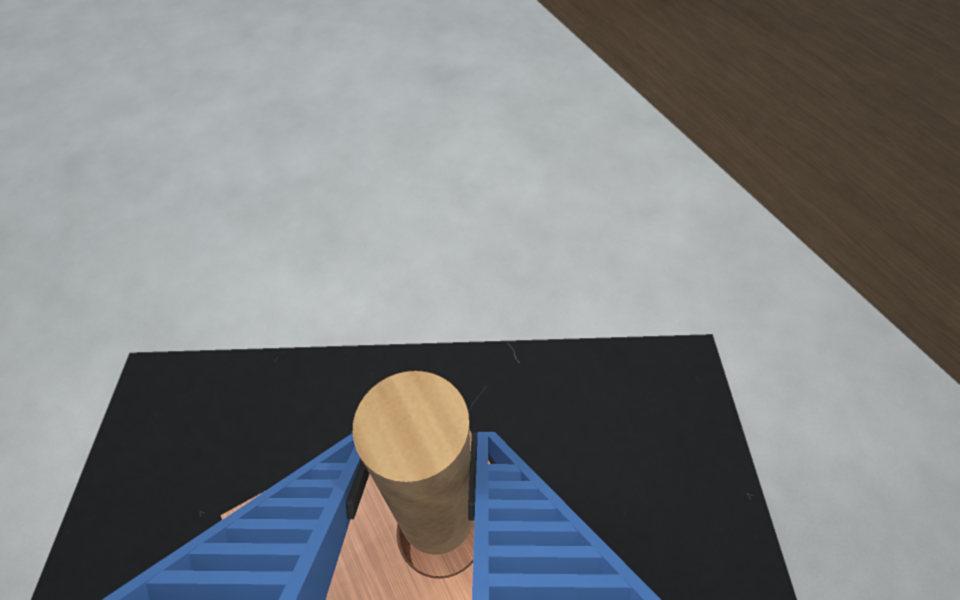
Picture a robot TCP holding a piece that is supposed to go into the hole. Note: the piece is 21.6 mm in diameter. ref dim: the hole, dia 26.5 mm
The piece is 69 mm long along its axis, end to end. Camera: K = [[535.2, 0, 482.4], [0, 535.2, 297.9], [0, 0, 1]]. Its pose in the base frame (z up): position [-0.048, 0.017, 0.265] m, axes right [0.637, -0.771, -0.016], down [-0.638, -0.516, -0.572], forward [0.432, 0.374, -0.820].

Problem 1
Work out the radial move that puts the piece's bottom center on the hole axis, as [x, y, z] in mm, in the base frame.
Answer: [-0.8, -0.8, 0.0]
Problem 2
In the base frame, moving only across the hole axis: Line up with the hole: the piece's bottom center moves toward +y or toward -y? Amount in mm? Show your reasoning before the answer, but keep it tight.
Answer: Move to the right ≈ 0.1 mm, along [0.64, -0.77, 0.00]
Move toward the bottom of the picture ≈ 1.1 mm, along [-0.77, -0.64, 0.00]
y: 0.1 × -0.77 + 1.1 × -0.64 = -0.8 mm
=> -y, 0.8 mm
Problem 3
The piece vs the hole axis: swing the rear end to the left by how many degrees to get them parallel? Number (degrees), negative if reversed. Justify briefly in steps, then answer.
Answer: Bottom at (437, 514)
50 mm back along its center line: (421, 457)
If it were straight, that would be at (417, 458)
The difference has a component of 3.5 px to the right
At about 4.61 px/mm, that's 3.5 / 4.61 = 0.8 mm
Its rear end leans asin(0.8 / 50) = 1° that way, so its bottom points to the left
=> 1
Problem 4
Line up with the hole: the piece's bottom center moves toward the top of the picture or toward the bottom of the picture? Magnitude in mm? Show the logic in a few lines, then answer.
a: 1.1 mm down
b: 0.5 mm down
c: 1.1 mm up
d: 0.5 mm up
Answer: Bottom at (437, 514), hole at (441, 528)
Gap along the axis ≈ 14.0 mm
Pushed straight in, it lands at (441, 525)
Its miss has a component of 3.7 px toward the top of the picture
Scale that way ≈ 3.39 px/mm
Offset = 3.7 / 3.39 = 1.1 mm
=> a
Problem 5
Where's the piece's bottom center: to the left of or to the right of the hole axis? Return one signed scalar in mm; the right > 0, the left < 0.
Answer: -0.1
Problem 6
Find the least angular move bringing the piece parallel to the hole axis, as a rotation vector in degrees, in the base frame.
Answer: [-1, -1, 0]
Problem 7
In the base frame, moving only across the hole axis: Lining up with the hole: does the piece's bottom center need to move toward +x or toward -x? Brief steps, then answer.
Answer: Move to the right ≈ 0.1 mm, along [0.64, -0.77, 0.00]
Move toward the bottom of the picture ≈ 1.1 mm, along [-0.77, -0.64, 0.00]
x: 0.1 × 0.64 + 1.1 × -0.77 = -0.8 mm
=> -x
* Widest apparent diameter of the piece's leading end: 78 px
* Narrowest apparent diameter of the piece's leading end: 73 px
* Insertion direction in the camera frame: [0.02, 0.57, 0.82]
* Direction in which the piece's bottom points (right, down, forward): [0.00, 0.58, 0.82]
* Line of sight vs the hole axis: 13 degrees
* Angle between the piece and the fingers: 52 degrees
